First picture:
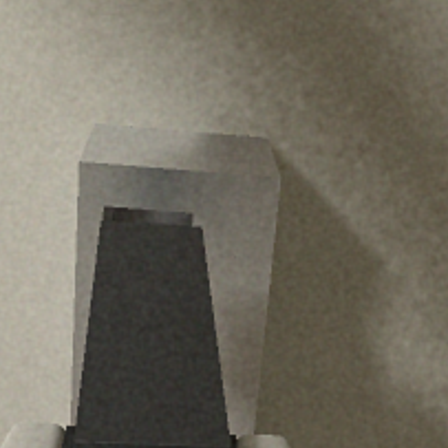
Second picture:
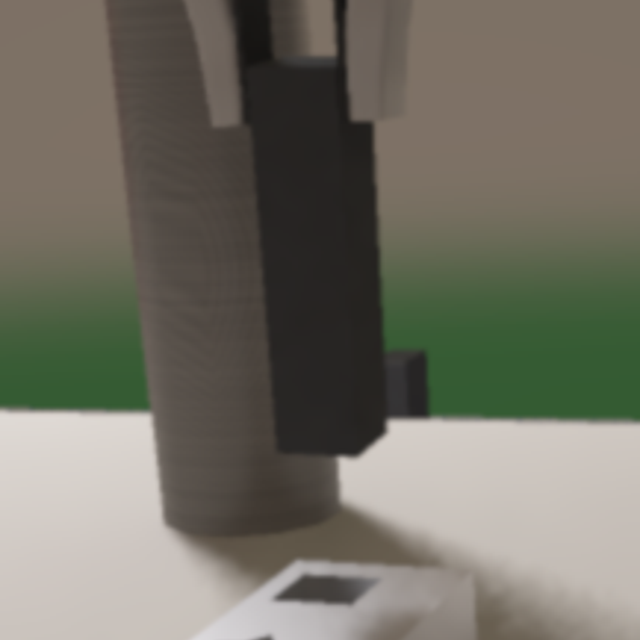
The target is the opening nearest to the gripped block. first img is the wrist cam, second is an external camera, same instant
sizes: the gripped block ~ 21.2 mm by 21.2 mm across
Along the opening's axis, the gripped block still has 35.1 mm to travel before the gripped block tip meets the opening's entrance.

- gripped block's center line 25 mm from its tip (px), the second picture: [326, 341]
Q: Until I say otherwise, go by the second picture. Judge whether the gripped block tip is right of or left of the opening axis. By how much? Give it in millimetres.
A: 4 mm right
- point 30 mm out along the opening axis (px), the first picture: [141, 293]
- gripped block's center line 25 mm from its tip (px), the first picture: [148, 319]
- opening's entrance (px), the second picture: [326, 589]
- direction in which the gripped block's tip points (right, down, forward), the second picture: [0.04, 0.89, 0.46]
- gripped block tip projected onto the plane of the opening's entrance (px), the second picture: [343, 580]
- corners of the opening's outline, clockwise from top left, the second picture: [269, 600], [303, 573], [383, 578], [351, 605]
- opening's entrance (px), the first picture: [146, 252]
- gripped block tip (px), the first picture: [148, 269]
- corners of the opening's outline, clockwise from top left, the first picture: [103, 206], [193, 213], [187, 296], [99, 290]
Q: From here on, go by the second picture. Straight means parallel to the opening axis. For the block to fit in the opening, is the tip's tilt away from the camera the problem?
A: Yes
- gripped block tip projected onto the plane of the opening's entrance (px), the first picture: [153, 223]
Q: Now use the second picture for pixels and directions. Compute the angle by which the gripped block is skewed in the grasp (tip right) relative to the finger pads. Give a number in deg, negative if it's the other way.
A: -2.1
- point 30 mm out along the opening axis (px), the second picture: [317, 470]
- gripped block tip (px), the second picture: [333, 443]
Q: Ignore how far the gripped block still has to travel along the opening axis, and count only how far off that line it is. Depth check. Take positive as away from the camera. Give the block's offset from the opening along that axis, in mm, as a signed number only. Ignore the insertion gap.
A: +6
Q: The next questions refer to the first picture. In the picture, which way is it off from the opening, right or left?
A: right
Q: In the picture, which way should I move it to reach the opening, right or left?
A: left
